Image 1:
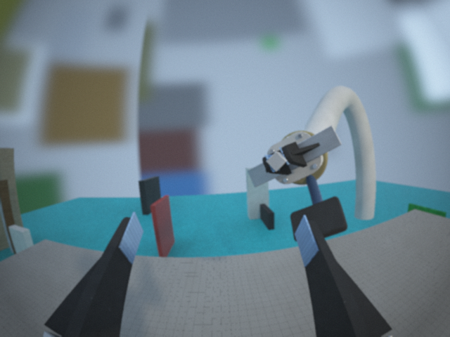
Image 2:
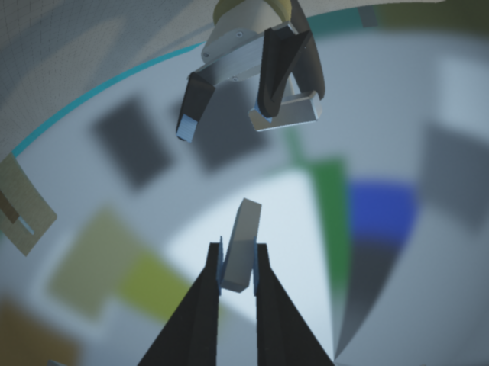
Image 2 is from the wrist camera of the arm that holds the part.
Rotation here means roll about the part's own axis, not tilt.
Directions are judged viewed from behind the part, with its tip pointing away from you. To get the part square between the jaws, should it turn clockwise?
no
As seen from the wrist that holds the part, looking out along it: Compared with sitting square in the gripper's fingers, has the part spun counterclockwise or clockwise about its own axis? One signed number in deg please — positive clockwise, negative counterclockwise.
+18
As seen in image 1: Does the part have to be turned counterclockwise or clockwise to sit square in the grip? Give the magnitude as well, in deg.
clockwise, 18 degrees
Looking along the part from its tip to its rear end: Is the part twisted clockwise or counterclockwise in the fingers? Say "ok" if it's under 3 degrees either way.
counterclockwise
